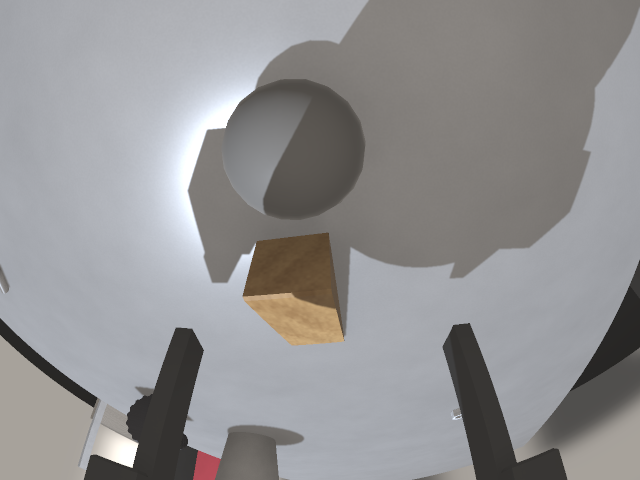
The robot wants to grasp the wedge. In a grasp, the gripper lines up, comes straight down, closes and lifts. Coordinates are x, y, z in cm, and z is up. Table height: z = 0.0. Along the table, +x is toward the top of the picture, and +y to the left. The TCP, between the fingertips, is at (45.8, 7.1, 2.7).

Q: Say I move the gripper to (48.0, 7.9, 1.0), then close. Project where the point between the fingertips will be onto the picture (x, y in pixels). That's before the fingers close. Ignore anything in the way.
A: (299, 265)

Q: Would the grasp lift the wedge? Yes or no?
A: Yes
